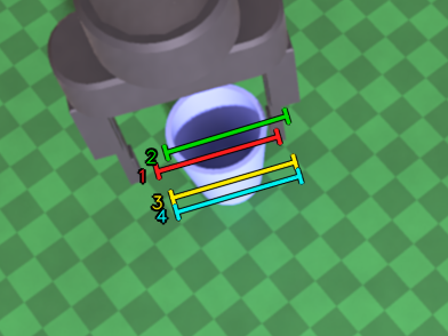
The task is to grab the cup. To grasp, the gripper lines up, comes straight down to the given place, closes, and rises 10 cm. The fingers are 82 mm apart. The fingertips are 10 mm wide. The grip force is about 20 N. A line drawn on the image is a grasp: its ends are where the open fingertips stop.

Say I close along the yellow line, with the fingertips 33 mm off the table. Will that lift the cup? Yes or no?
Yes
